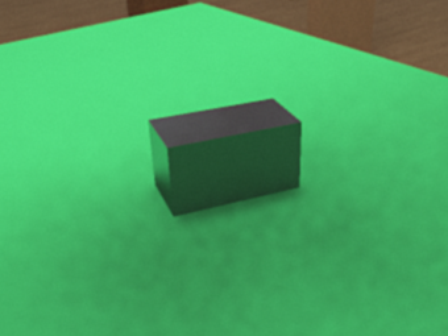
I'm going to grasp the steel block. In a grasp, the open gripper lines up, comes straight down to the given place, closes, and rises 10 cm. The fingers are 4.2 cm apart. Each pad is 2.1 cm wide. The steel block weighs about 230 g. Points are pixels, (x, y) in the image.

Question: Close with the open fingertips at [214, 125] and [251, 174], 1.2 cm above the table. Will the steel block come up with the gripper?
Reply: Yes.
